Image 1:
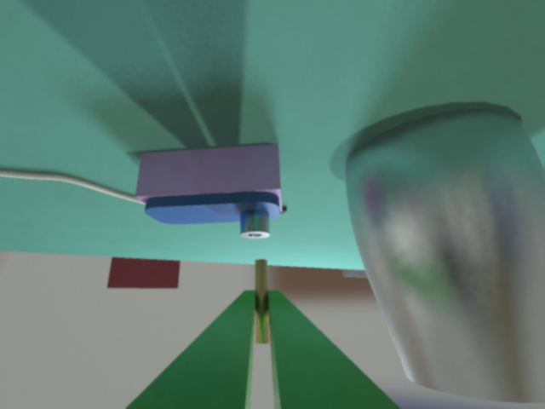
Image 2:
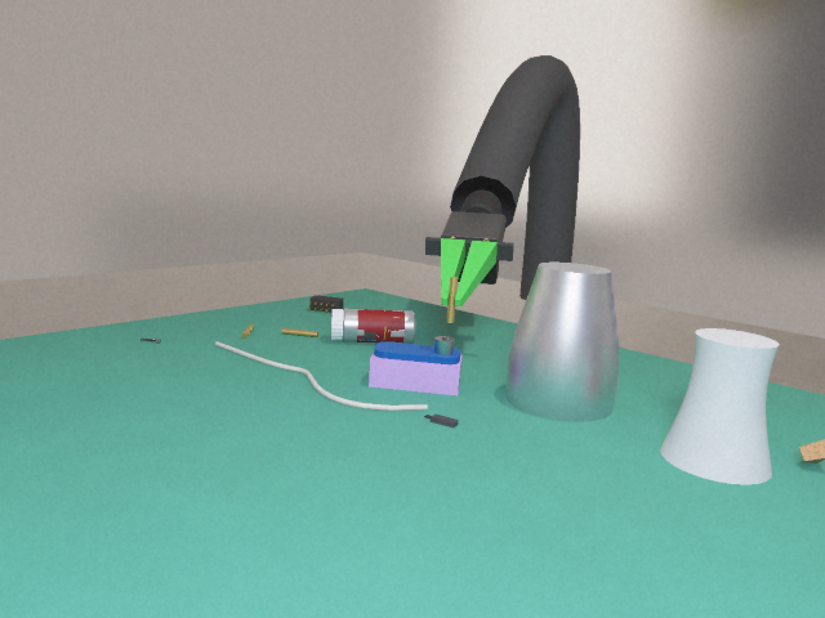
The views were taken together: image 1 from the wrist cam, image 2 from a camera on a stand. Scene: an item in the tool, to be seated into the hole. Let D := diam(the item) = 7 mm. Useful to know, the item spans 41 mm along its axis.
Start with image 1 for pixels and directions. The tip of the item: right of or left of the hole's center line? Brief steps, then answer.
Leading end at [261, 260], hole at [254, 235]
Gap along the axis ≈ 14.9 mm
Pushed straight in, it lands at [260, 234]
Its miss has a component of 5.8 px right
Scale that way ≈ 1.72 px/mm
Offset = 5.8 / 1.72 = 3.4 mm
So: right
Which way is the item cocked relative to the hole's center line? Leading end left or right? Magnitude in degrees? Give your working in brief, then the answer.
Leading end at [261, 260]
30 mm back along its center line: [262, 318]
If it were straight, that would be at [262, 318]
The difference has a component of 0.0 px left
At about 1.93 px/mm, that's 0.0 / 1.93 = 0.0 mm
Its rear end leans asin(0.0 / 30) = 0° that way
So: 0 degrees
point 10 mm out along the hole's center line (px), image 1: [255, 252]
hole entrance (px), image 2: [444, 338]
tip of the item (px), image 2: [450, 322]
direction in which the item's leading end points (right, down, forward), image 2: [-0.08, 0.99, 0.15]
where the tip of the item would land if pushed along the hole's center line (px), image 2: [448, 338]
